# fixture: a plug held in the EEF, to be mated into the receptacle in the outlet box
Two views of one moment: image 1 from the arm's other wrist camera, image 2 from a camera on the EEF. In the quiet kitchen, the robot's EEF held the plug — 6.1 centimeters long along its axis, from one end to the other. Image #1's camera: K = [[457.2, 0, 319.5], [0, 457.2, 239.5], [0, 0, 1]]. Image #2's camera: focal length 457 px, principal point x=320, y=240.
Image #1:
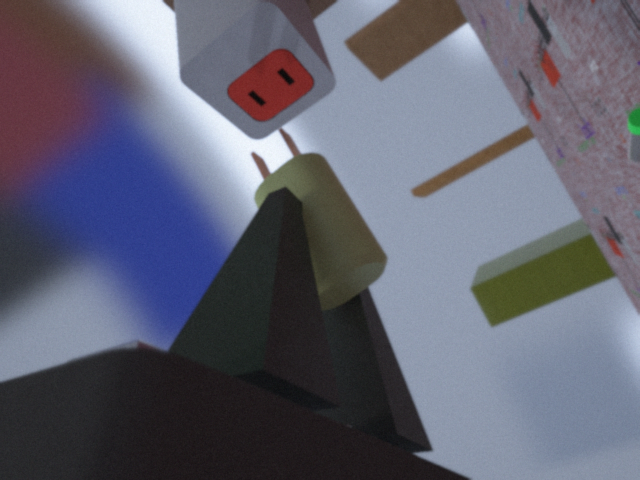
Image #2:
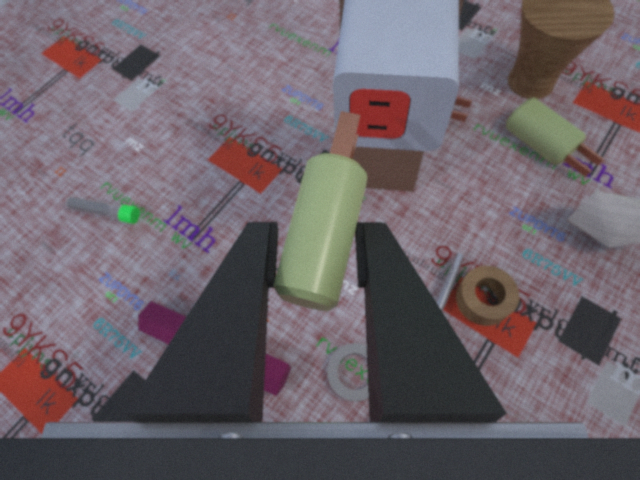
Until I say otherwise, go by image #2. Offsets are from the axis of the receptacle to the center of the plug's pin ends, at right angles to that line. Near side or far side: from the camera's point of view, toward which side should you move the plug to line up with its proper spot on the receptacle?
Far side

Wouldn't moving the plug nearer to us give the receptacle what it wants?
No

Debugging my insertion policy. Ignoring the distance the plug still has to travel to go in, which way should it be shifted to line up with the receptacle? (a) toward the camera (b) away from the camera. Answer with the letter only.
b

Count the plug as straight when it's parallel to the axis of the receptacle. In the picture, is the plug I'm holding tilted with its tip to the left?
No

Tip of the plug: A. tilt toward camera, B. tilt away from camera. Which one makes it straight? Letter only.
B

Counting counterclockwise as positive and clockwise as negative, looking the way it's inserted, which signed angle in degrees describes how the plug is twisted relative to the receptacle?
-3°

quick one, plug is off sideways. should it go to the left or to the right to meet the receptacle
to the right

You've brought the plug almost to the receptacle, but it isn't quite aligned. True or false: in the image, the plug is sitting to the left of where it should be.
True
